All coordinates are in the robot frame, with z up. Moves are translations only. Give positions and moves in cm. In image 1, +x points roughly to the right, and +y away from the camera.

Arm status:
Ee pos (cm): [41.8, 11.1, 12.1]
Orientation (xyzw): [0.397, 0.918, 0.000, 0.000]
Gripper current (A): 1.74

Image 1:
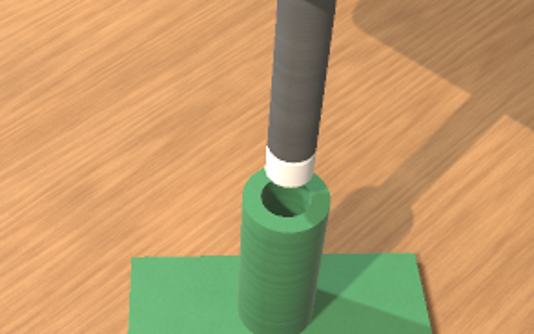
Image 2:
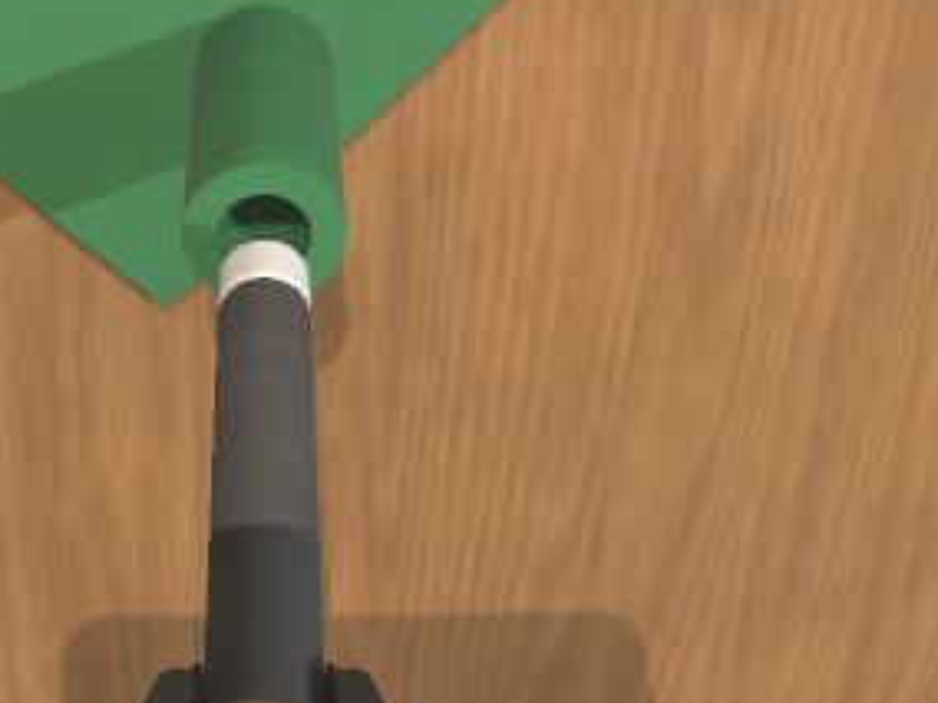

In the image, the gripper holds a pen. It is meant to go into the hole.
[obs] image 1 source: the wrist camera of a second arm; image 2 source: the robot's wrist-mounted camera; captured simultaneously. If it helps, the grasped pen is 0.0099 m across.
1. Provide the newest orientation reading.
[0.397, 0.918, 0.000, 0.000]
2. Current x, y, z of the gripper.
[41.8, 11.1, 12.1]
